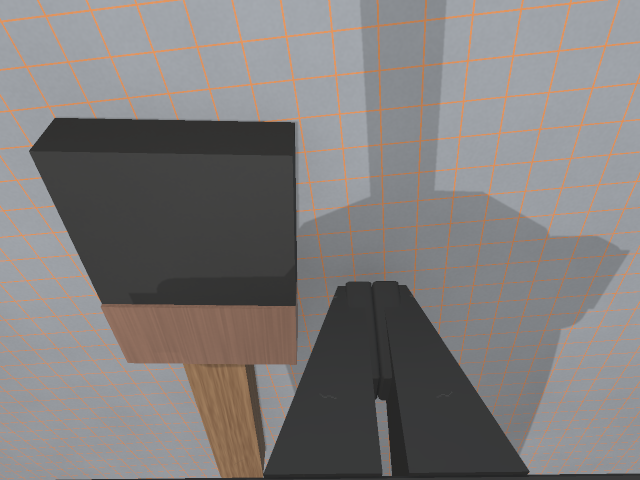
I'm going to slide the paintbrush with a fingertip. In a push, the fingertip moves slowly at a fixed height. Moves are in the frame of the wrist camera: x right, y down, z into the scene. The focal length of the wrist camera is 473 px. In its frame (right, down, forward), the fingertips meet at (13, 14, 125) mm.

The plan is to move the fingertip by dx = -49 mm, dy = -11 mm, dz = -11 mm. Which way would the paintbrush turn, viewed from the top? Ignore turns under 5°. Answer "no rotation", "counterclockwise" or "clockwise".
counterclockwise
